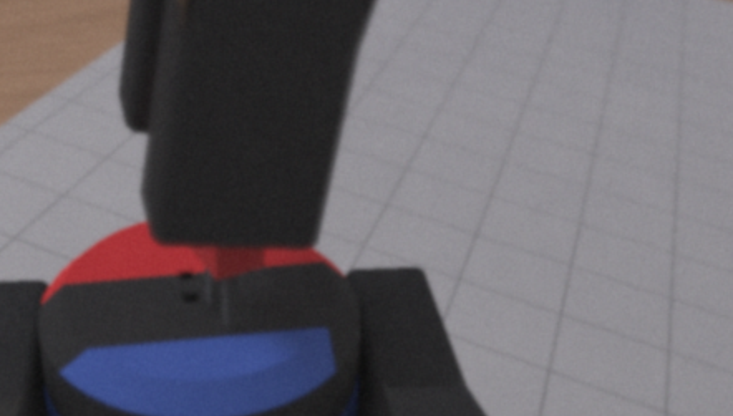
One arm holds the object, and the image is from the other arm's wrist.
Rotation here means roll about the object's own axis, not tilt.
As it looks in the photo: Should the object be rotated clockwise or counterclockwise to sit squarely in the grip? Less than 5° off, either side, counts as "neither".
clockwise

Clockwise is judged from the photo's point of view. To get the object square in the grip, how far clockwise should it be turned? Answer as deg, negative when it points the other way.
15

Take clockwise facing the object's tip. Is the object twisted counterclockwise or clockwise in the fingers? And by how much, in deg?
15° clockwise

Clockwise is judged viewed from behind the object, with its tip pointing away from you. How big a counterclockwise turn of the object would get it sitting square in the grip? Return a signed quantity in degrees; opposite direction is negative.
-15
